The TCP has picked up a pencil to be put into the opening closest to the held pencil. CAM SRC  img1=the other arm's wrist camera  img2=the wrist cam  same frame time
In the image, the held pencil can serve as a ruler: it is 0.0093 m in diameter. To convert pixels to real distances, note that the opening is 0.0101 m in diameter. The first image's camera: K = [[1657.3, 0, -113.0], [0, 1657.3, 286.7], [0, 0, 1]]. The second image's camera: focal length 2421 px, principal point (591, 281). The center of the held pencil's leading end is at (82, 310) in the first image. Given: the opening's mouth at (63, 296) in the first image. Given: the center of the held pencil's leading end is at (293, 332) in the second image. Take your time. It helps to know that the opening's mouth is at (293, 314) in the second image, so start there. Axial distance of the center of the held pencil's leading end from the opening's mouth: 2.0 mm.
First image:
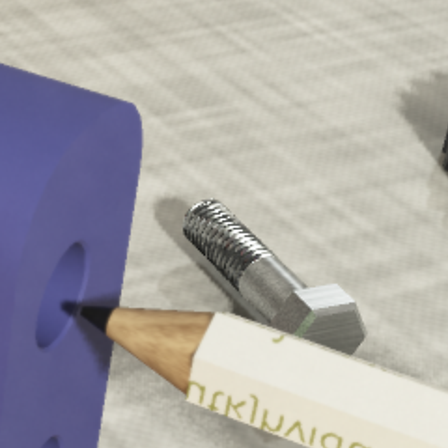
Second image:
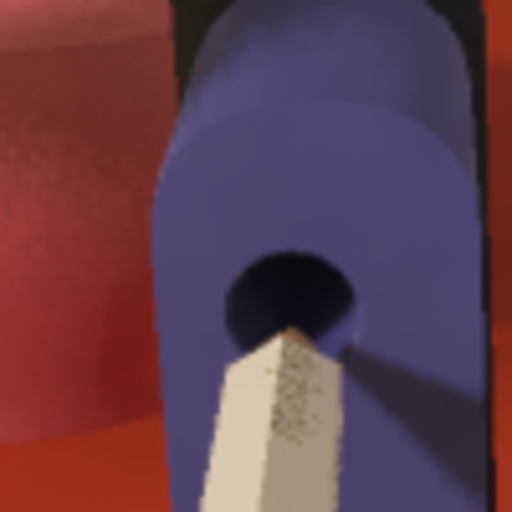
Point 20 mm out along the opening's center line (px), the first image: (273, 372)
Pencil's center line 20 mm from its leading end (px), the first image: (294, 387)
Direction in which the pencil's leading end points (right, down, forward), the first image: [-0.85, -0.32, 0.41]
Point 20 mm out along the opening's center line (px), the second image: (280, 419)
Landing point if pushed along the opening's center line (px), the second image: (294, 323)
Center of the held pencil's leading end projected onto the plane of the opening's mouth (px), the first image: (62, 303)

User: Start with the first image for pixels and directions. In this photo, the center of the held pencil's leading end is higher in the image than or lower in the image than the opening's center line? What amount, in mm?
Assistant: Lower, 0.6 mm

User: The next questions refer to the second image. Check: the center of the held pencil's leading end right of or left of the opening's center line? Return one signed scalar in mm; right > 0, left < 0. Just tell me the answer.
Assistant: 0.2
